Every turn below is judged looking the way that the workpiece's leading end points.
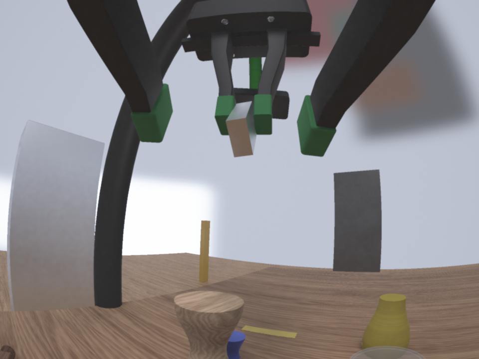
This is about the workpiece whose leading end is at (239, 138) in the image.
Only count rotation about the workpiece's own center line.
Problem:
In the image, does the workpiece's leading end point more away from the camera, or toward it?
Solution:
toward

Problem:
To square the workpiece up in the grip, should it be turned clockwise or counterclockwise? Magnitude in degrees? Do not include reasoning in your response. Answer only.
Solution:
8° counterclockwise

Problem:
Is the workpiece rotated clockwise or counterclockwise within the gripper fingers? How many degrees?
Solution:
8° clockwise
